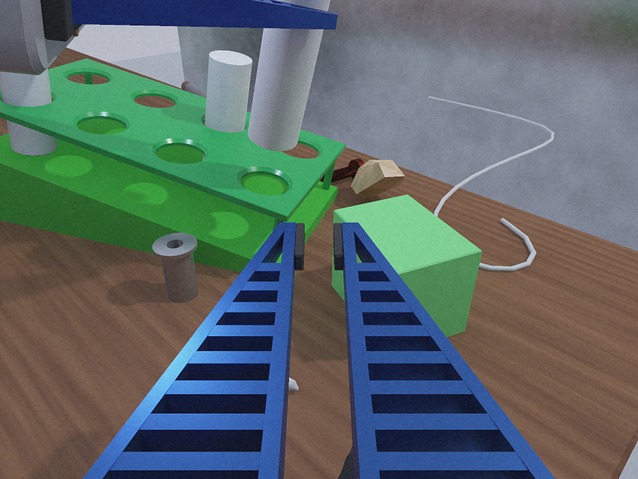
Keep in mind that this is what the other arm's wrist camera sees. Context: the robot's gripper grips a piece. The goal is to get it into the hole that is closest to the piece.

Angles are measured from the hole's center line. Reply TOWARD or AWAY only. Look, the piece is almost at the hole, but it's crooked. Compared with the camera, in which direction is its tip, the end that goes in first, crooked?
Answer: AWAY
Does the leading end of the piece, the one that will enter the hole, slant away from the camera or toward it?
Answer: away
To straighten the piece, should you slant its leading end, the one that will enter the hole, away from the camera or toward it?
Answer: toward
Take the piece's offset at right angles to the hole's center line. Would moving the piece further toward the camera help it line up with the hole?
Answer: No
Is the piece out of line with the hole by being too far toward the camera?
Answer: Yes
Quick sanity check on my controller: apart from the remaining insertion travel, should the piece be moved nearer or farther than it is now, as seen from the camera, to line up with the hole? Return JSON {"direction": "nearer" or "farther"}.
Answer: {"direction": "farther"}
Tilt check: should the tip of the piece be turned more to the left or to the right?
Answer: right
